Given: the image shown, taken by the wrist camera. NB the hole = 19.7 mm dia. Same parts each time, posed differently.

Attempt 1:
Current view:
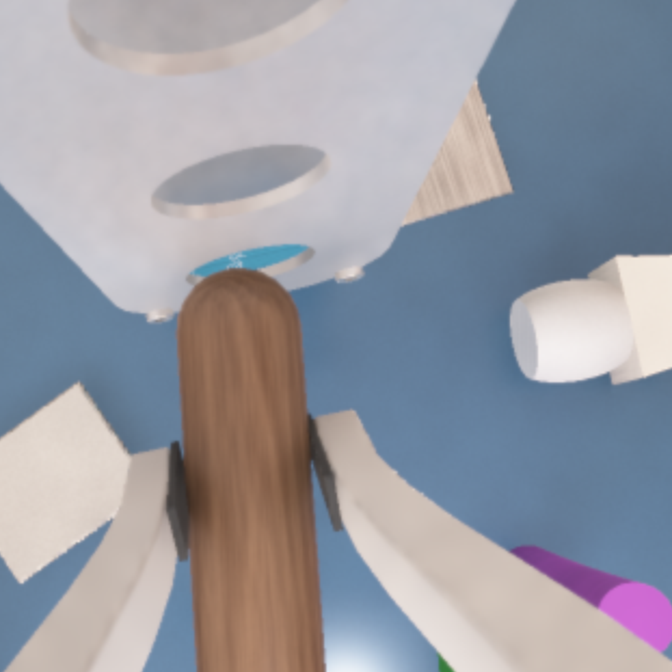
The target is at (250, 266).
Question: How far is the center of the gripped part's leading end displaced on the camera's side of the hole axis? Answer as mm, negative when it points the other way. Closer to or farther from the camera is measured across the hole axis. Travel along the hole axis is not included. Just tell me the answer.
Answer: +2

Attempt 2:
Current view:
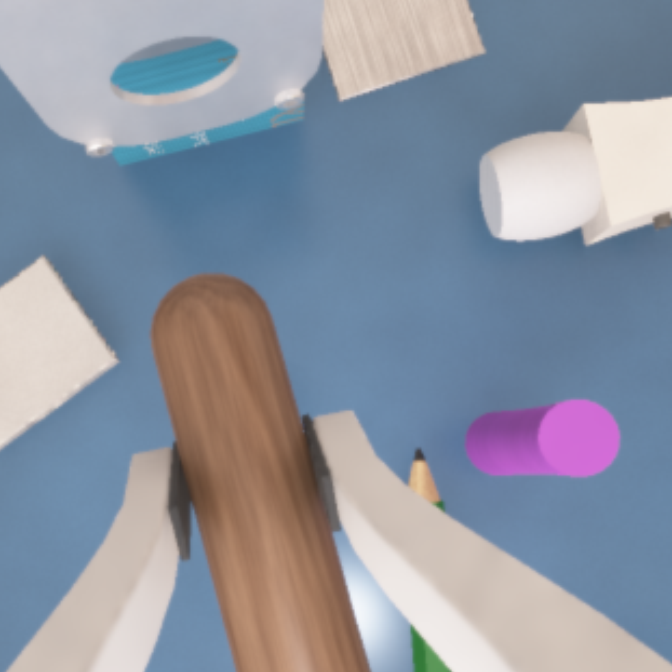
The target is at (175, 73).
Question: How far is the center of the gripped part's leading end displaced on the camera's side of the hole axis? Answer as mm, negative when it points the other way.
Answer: -4

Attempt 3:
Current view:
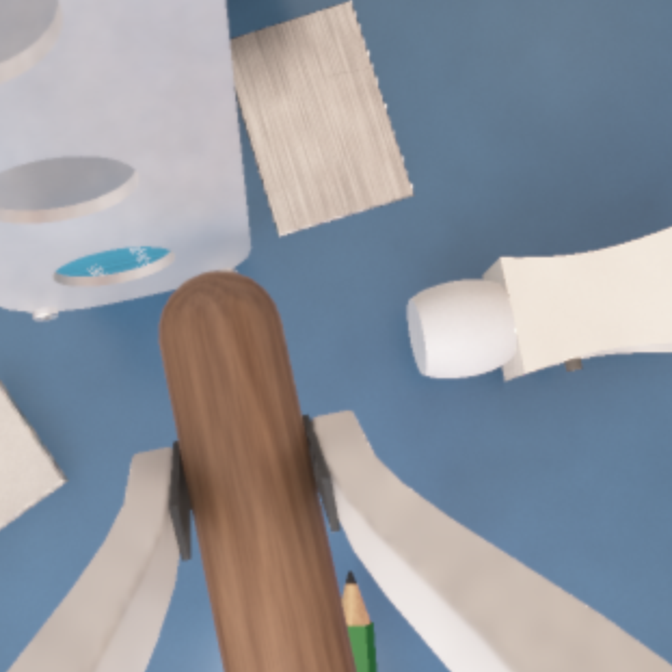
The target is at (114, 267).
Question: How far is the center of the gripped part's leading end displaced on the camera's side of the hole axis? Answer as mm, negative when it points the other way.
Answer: +8

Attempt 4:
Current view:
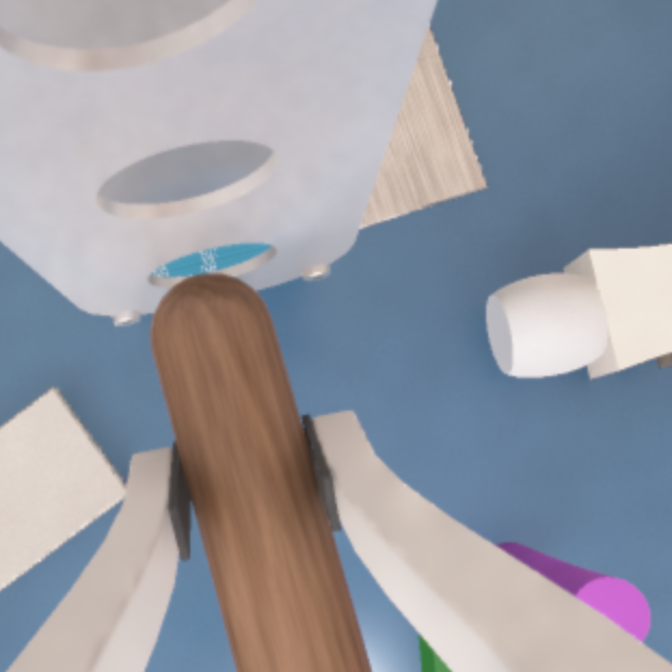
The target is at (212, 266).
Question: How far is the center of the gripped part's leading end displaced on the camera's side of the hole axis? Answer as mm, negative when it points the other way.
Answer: -1

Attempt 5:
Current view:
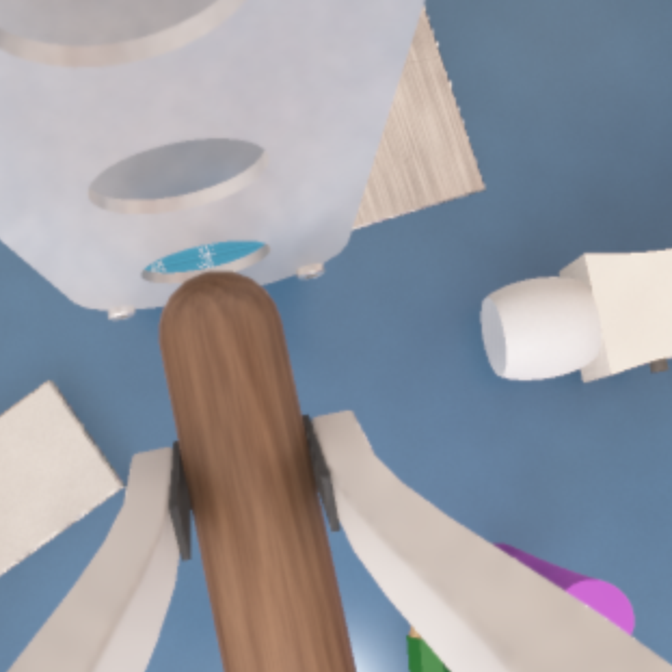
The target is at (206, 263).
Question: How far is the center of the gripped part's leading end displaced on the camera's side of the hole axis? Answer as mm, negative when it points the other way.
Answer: 0

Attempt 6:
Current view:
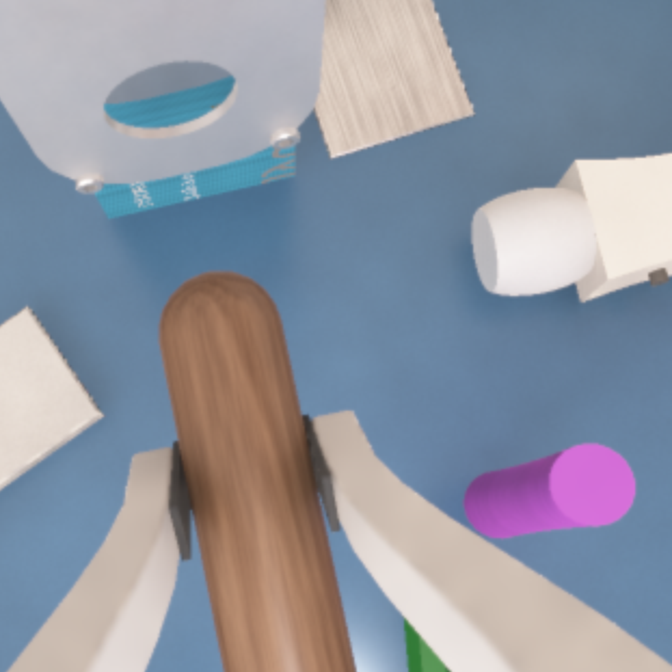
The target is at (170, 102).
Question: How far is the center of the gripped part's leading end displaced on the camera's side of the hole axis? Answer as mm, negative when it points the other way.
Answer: -9

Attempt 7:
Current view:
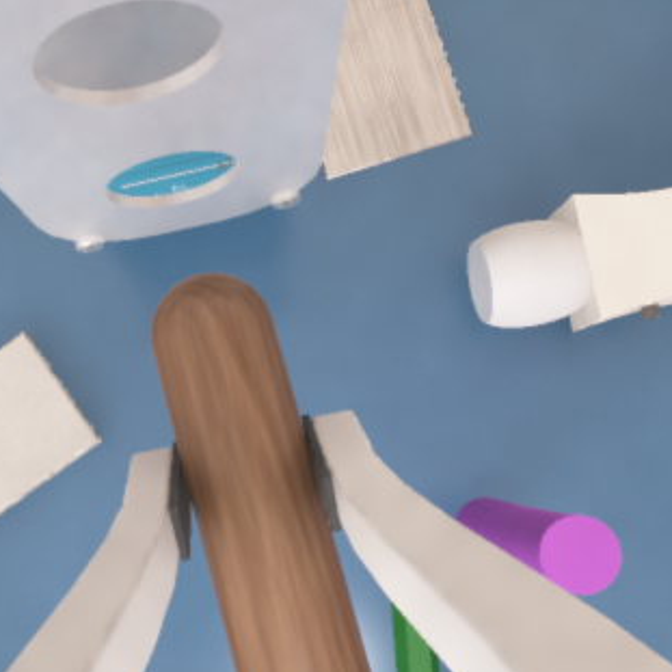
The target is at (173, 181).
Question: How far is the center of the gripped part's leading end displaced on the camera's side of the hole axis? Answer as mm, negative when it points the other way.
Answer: -7
